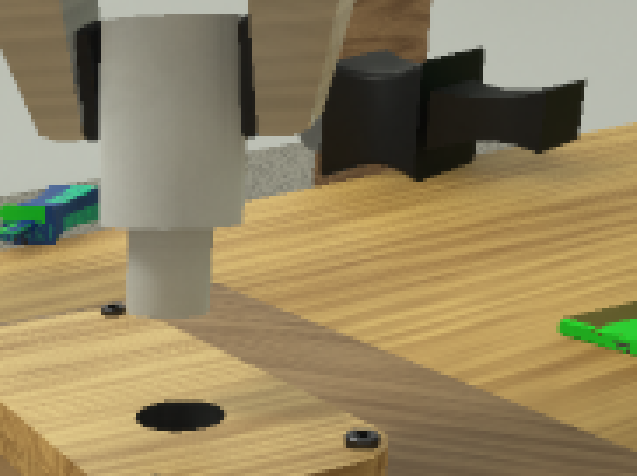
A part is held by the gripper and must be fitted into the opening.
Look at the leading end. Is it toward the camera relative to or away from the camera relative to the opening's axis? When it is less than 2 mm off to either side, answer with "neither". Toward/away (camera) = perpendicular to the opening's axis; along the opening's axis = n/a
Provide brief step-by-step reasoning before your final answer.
Leading end at (167, 312), opening at (180, 415)
Gap along the axis ≈ 15.5 mm
Pushed straight in, it lands at (169, 407)
Its miss has a component of 8.3 px away from the camera
Scale that way ≈ 2.18 px/mm
Offset = 8.3 / 2.18 = 3.8 mm
Final answer: Away
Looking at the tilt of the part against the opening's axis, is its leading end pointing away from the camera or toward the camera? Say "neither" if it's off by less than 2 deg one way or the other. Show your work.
If it were straight, the part would be seen about 75° from end-on
It's seen about 81° from end-on
Its upper end leans 81 - 75 = 6° away from the camera, so its leading end points toward the camera
Final answer: Toward
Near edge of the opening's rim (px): (181, 431)
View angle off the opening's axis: 70 deg
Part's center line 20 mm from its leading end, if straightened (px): (164, 178)
